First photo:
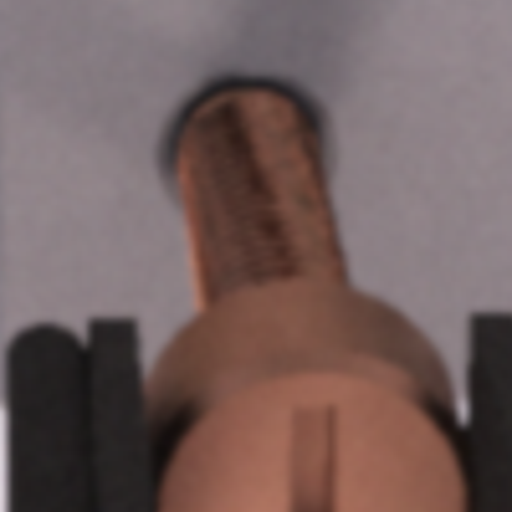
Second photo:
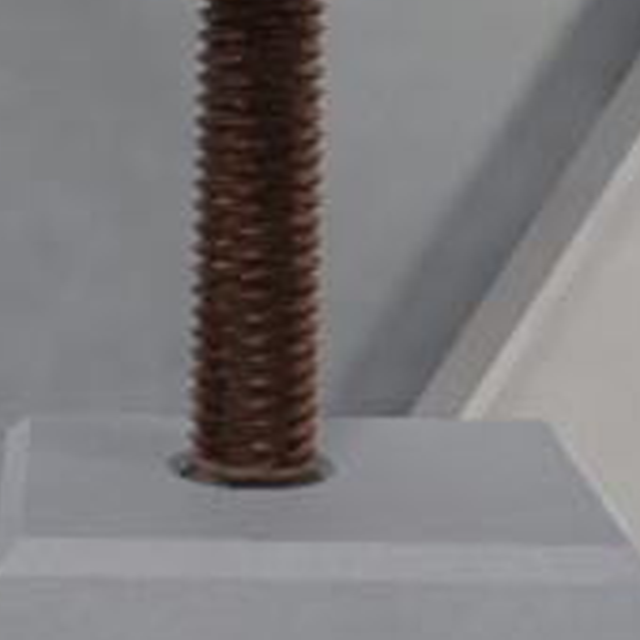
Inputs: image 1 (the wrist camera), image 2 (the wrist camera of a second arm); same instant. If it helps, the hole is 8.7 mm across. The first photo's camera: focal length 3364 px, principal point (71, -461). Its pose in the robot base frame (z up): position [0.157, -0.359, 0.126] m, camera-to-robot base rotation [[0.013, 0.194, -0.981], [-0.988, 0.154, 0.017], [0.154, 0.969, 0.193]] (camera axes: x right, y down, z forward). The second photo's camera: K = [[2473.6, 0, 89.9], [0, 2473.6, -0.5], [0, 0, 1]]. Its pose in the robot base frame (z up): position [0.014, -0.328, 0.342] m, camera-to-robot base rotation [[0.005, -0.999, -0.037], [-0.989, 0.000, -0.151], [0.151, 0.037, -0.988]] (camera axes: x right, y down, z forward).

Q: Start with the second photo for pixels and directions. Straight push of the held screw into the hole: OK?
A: Yes. It's lined up and straight, so guide it straight in.
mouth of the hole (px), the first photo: (247, 153)
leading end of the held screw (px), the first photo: (248, 152)
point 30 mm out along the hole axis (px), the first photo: (294, 425)
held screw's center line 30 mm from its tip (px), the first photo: (296, 423)
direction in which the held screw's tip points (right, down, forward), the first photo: [-0.02, -0.25, 0.97]
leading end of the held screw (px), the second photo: (251, 462)
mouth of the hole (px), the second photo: (251, 465)
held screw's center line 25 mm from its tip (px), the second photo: (260, 52)
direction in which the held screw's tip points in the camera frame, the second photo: [-0.02, 1.00, 0.09]
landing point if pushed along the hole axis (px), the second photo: (251, 464)
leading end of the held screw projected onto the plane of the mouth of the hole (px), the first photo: (247, 151)
